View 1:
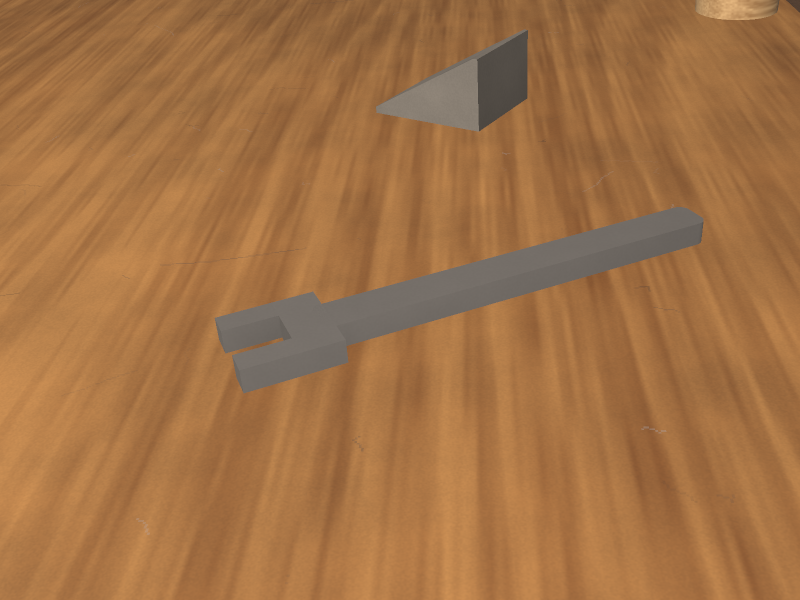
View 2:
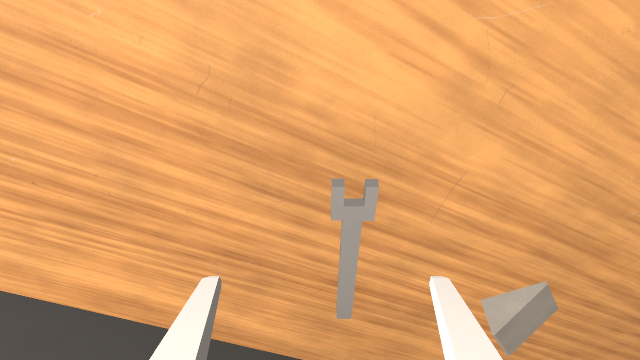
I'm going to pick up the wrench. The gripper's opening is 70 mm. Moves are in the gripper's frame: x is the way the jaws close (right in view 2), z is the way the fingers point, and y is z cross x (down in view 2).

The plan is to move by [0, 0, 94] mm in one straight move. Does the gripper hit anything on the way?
No

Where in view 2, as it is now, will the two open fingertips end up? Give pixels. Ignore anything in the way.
[257, 125] and [392, 125]

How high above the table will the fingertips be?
19 mm

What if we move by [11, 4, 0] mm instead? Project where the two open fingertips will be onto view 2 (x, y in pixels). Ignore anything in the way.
[254, 286] and [460, 286]

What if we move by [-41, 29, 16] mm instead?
[144, 287] and [311, 287]

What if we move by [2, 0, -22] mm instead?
[212, 343] and [453, 343]

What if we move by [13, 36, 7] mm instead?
[271, 314] and [442, 314]
